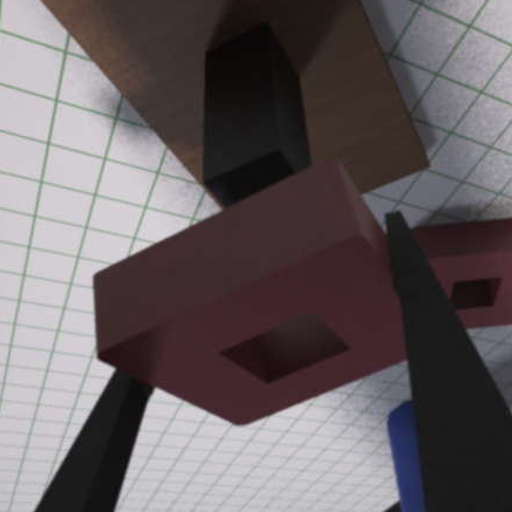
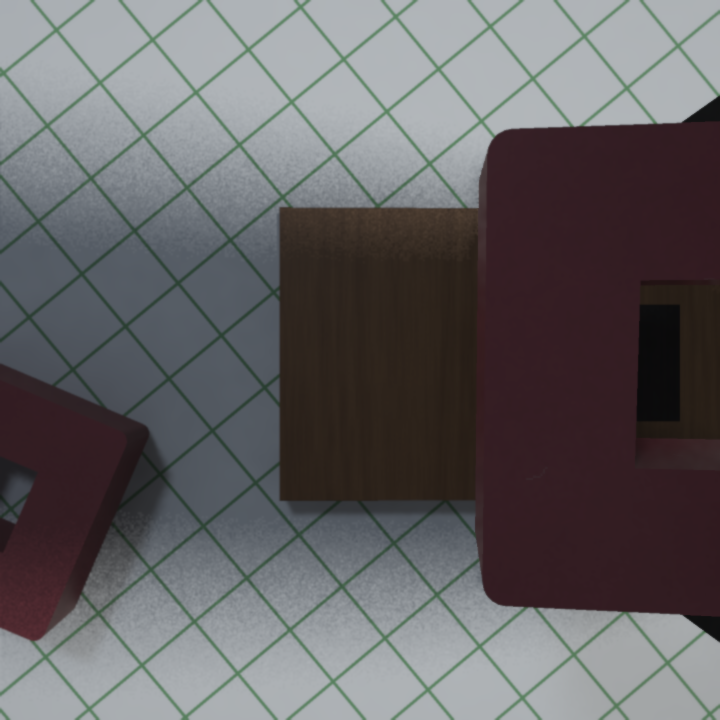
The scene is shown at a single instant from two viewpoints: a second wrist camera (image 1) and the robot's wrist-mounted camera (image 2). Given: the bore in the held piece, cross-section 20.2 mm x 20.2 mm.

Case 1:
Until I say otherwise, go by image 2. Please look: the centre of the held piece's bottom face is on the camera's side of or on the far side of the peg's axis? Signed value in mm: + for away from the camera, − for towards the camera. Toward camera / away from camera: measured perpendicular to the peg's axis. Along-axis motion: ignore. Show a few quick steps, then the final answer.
Image 2: leading end at [679, 362], peg at [621, 363]
Image 1: leading end at [271, 280], peg at [261, 194]
Let g be the gap along the axis, d the offset away from image 2's camera, and s the offset downward in image 2
s ≈ -0.1 mm
In image 2 it looks 7.1 mm out along the axis: 0.38 g + 0.93 d = 7.1
In image 1 it looks 18.3 mm out along the axis: 0.69 g - 0.65 d - 0.32 s = 18.3
Solving: g = 24.3 mm, d = -2.3 mm
Final answer: -2.3
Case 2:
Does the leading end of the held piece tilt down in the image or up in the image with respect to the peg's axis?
up
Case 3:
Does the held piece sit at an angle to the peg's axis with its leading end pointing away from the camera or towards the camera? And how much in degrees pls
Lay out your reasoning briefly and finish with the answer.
If it were straight, the held piece would be seen about 26° from end-on
It's seen about 19° from end-on
Its rear end leans 26 - 19 = 7° towards the camera, so its leading end points away from the camera
Final answer: 7° away
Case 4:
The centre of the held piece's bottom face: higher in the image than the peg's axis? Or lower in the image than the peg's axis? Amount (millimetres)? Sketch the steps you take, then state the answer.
Leading end at [679, 362], peg at [621, 363]
Gap along the axis ≈ 24.4 mm
Pushed straight on, it lands at [607, 362]
Its miss has a component of 0.6 px up in the image
Scale that way ≈ 5.96 px/mm
Offset = 0.6 / 5.96 = 0.1 mm
Final answer: 0.1 mm higher
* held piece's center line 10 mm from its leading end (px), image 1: [280, 319]
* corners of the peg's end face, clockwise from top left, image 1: [202, 182], [279, 148], [317, 204], [246, 233]
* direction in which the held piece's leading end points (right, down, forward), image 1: [-0.24, -0.82, 0.52]
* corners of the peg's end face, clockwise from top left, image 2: [563, 304], [679, 304], [679, 421], [563, 421]
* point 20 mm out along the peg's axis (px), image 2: [680, 363]
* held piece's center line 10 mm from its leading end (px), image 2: [709, 369]
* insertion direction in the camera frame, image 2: [-0.02, 0.00, 1.00]
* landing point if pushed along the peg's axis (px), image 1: [266, 200]
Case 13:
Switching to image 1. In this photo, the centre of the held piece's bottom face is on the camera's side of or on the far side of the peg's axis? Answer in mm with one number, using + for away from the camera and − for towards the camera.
2.1
